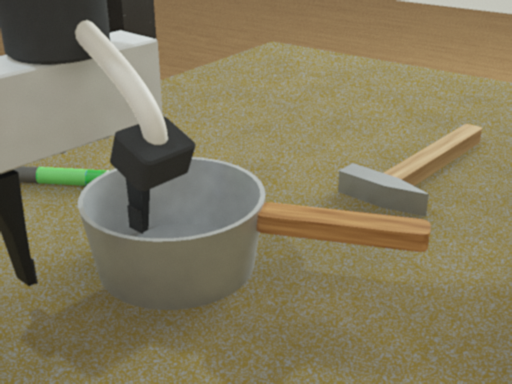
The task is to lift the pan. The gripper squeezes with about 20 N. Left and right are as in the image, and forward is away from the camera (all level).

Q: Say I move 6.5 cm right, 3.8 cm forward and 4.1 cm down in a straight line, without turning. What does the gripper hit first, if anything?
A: The pan
